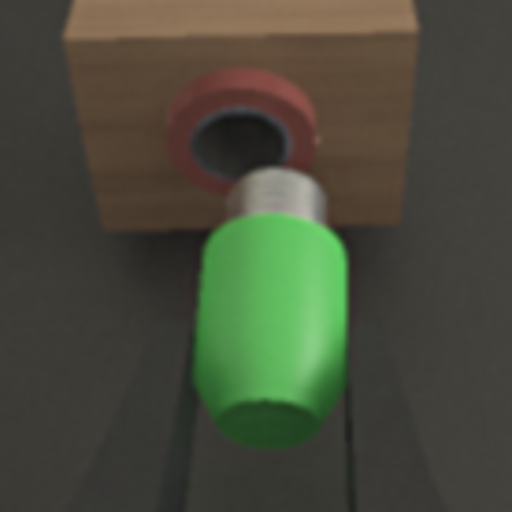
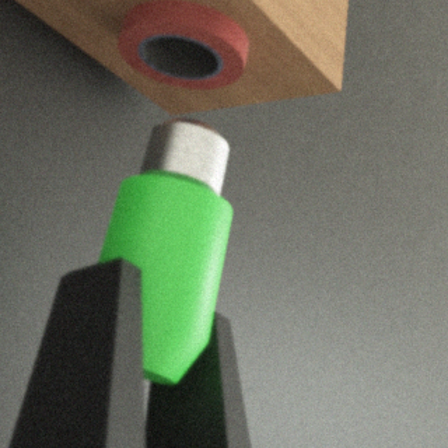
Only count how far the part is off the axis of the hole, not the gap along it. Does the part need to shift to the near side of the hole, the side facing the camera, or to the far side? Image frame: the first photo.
far
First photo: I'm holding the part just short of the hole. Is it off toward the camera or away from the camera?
It's off toward the camera.
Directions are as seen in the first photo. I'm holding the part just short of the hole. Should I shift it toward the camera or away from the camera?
I should shift it away from the camera.
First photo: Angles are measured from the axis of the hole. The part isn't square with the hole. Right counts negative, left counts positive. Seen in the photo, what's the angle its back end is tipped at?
3°
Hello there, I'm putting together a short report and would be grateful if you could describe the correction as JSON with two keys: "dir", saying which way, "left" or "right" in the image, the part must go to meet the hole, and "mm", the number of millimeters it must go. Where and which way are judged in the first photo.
{"dir": "left", "mm": 6.0}
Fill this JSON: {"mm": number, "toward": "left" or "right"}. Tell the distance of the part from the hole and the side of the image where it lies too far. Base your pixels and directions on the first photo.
{"mm": 6.0, "toward": "right"}
